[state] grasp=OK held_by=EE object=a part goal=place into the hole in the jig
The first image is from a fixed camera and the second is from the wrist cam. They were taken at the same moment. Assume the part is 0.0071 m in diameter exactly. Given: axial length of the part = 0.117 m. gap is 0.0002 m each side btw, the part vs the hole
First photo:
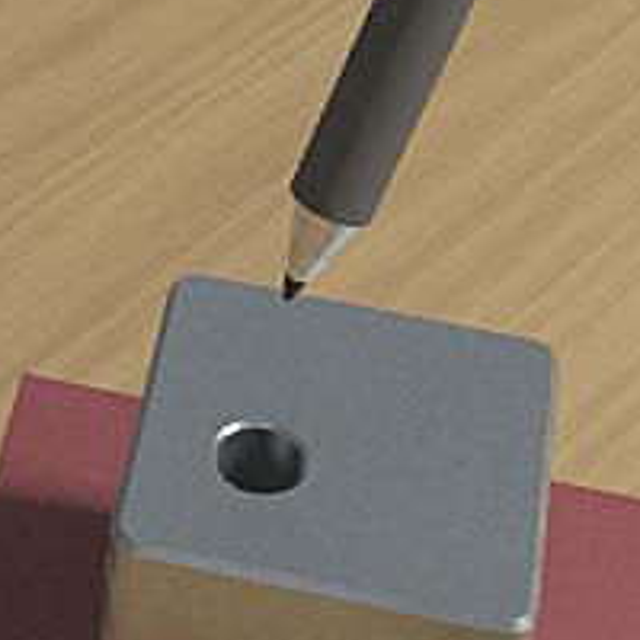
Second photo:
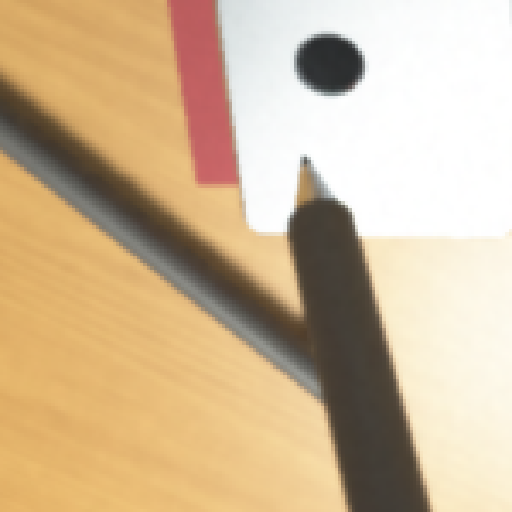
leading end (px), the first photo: [286, 298]
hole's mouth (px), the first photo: [259, 457]
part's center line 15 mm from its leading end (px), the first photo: [357, 144]
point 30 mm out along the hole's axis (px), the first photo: [302, 199]
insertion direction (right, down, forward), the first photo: [-0.04, 0.78, 0.63]
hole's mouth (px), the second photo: [329, 65]
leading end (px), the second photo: [304, 155]
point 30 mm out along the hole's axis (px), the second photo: [288, 215]
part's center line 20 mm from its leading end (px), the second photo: [339, 303]
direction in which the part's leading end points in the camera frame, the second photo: [-0.20, -0.81, 0.56]
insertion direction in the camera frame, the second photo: [0.10, -0.68, 0.73]
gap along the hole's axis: 1.91 cm
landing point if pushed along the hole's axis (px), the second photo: [328, 65]
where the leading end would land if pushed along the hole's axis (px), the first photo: [260, 458]
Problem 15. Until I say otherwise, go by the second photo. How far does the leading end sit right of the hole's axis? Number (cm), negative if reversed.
-0.01
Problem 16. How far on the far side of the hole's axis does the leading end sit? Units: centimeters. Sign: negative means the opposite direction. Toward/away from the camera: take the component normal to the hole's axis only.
0.01
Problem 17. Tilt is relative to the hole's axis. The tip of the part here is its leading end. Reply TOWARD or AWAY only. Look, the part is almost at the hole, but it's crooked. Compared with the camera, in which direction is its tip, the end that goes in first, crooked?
TOWARD
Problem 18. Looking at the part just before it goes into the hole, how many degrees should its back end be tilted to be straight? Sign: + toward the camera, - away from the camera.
+8°
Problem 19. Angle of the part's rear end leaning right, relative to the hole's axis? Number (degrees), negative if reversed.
20
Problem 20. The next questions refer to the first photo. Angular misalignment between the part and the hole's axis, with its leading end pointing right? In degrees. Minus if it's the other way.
-14
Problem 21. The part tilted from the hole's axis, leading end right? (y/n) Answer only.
no
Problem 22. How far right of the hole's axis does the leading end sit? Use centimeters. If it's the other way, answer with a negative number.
0.01
